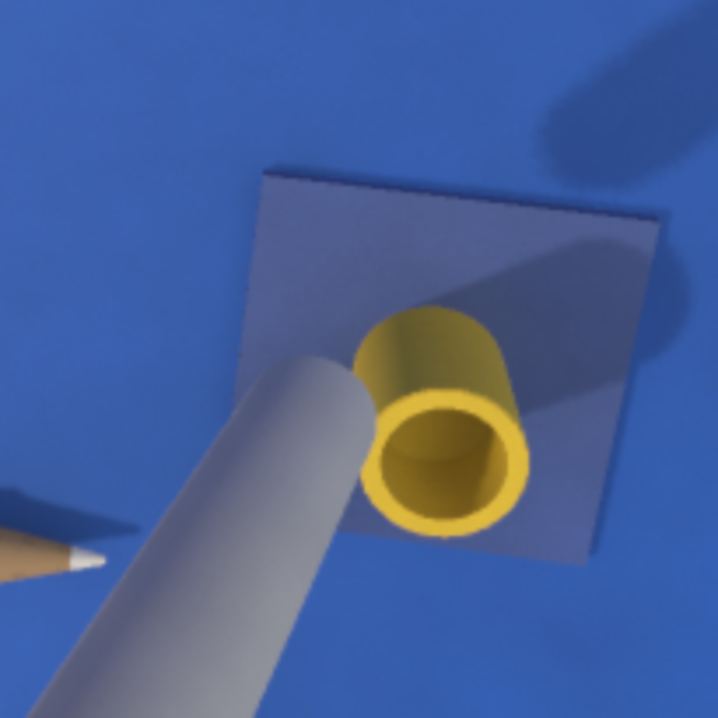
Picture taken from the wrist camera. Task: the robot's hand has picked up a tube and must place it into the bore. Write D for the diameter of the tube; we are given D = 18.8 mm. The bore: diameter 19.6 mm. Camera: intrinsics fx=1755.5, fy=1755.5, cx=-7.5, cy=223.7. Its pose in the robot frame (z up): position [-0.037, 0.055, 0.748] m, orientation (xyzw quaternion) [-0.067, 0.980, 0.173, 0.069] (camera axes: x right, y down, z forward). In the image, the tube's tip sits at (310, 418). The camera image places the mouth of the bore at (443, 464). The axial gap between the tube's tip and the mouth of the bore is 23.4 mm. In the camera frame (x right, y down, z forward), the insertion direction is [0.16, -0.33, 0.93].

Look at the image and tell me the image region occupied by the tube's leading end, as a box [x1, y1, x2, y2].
[246, 355, 376, 480]
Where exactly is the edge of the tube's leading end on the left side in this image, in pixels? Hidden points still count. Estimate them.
(246, 419)
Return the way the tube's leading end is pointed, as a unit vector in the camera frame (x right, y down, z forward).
[0.35, -0.23, 0.91]
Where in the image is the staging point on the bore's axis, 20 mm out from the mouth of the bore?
(455, 527)
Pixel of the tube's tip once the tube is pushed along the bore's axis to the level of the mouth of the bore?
(309, 353)
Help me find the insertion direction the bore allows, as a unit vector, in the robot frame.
[0.00, 0.00, -1.00]
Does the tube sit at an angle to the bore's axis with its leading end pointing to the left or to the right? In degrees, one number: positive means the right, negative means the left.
10
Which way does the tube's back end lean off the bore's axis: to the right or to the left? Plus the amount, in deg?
left, 10 deg
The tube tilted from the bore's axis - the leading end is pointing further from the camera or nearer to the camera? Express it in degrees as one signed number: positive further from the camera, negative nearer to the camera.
7
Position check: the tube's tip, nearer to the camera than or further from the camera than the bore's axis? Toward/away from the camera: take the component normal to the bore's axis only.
nearer
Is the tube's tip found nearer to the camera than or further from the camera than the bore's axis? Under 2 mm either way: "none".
nearer
